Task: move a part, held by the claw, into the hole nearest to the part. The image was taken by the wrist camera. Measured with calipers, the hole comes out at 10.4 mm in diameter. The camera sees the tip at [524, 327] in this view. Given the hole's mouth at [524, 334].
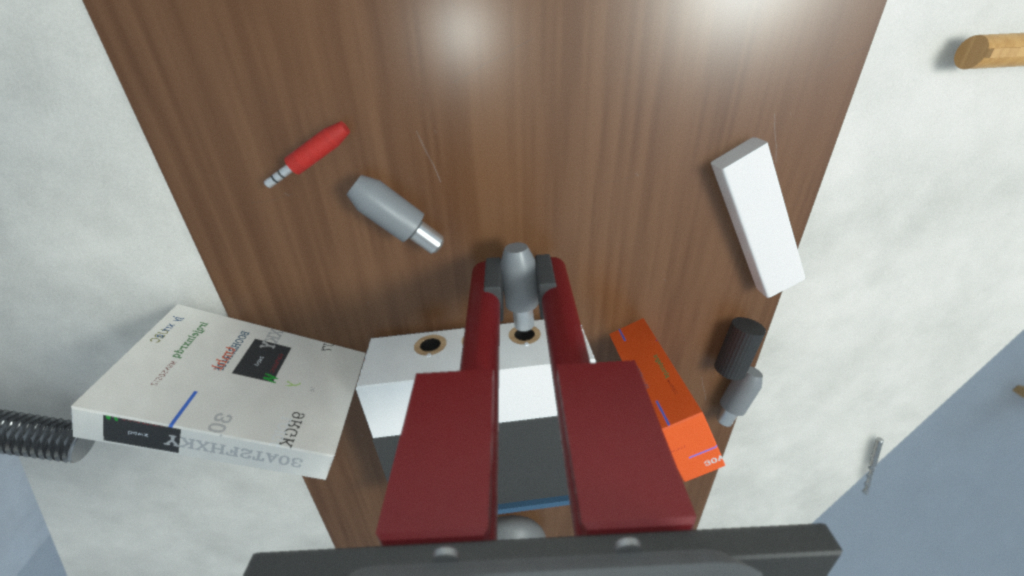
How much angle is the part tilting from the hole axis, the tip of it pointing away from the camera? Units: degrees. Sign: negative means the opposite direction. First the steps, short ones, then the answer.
If it were straight, the part would be seen about 53° from end-on
It's seen about 53° from end-on
Its back end leans 53 - 53 = 0°
Answer: 0

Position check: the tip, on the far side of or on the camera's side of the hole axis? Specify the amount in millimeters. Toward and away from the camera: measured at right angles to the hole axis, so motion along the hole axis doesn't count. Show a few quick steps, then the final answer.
Tip at [524, 327], hole at [524, 334]
Gap along the axis ≈ 6.5 mm
Pushed straight in, it lands at [525, 337]
Its miss has a component of 3.6 px towards the camera
Scale that way ≈ 1.26 px/mm
Offset = 3.6 / 1.26 = 2.9 mm
Answer: Camera's side, 2.9 mm

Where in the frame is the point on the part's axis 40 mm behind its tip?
[516, 253]

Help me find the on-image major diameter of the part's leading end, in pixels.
14 px

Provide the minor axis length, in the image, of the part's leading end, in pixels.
8 px

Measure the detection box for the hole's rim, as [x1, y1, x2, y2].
[514, 328, 535, 340]

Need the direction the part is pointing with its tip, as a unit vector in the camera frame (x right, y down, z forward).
[0.10, 0.84, 0.53]
